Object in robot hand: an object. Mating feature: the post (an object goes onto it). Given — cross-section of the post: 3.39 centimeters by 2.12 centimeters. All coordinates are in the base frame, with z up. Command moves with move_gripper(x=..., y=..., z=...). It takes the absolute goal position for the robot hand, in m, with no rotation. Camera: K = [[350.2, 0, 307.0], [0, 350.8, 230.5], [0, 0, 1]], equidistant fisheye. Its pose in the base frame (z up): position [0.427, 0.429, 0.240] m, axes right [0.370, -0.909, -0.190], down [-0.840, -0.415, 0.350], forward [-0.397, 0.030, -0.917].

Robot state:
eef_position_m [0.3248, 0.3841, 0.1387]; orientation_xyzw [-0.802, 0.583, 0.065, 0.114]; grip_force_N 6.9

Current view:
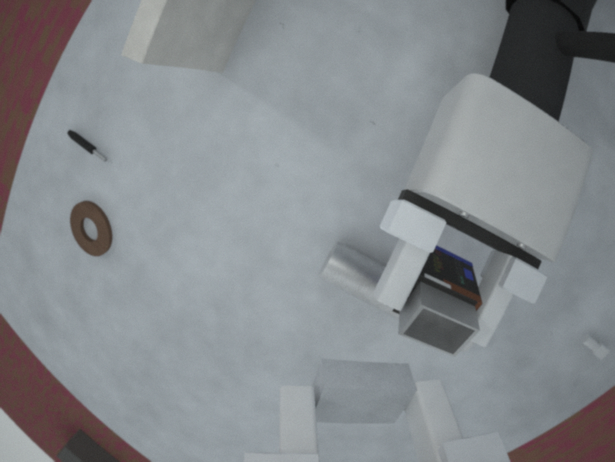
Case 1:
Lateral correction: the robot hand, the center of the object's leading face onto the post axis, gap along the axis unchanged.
move_gripper(x=0.3455, y=0.3544, z=0.1416)
